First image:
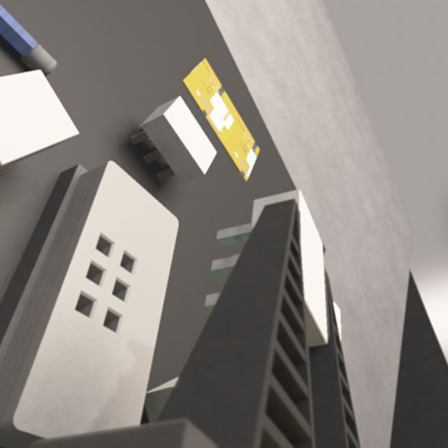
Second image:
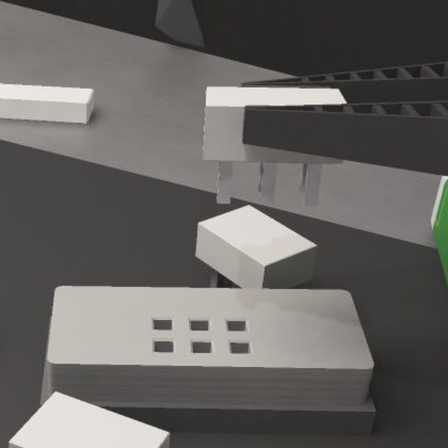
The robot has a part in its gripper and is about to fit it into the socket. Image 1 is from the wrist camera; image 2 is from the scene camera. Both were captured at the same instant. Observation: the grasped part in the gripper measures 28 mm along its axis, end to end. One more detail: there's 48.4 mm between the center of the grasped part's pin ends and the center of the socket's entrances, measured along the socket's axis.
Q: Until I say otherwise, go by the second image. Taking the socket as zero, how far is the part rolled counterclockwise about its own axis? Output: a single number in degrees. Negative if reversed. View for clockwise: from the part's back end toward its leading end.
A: -5
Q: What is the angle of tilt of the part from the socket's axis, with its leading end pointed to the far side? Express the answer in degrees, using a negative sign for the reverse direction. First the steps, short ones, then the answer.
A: If it were straight, the part would be seen about 63° from end-on
It's seen about 73° from end-on
Its back end leans 73 - 63 = 10° to the far side, so its leading end points to the near side
=> -10
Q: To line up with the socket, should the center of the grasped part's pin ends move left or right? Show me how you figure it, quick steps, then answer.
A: Leading end at [265, 196], socket at [201, 334]
Gap along the axis ≈ 48.4 mm
Pushed straight in, it lands at [248, 333]
Its miss has a component of 46.3 px right
Scale that way ≈ 3.16 px/mm
Offset = 46.3 / 3.16 = 14.7 mm
=> Left
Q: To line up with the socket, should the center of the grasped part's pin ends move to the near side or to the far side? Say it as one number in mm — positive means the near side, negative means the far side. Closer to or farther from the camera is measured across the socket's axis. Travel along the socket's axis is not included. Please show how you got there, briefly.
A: The second image: leading end at [265, 196], socket at [201, 334]
The first image: leading end at [222, 281], socket at [109, 282]
Let g be the gap along the axis, d the offset away from the second image's camera, and s the offset to the right in the second image
s ≈ 14.7 mm
In the second image it looks 40.9 mm out along the axis: 0.81 g + 0.58 d - 0.02 s = 40.9
In the first image it looks 11.4 mm across the axis (down is positive): 0.79 d + 0.61 s = 11.4
Solving: g = 48.7 mm, d = 3.1 mm
=> 3.1
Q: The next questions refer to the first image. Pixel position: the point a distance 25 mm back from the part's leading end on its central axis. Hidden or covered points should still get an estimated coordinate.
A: [303, 265]
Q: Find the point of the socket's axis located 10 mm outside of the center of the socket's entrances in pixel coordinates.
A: [131, 274]
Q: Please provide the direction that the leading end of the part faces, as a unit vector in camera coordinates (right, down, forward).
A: [-0.96, 0.22, 0.19]
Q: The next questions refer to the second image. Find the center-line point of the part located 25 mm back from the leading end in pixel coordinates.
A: [273, 107]
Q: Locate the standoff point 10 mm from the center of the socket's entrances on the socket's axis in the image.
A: [203, 308]
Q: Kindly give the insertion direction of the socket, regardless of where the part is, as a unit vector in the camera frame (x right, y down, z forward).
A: [0.01, 0.78, 0.63]
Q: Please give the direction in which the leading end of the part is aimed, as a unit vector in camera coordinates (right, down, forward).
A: [0.01, 0.88, 0.48]
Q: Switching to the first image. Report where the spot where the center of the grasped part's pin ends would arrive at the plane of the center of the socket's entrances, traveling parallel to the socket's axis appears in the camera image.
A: [100, 322]
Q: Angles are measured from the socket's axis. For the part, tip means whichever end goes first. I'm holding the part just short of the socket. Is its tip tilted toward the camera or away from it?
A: Toward the camera.
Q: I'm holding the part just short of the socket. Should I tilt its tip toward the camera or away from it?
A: Away from the camera.
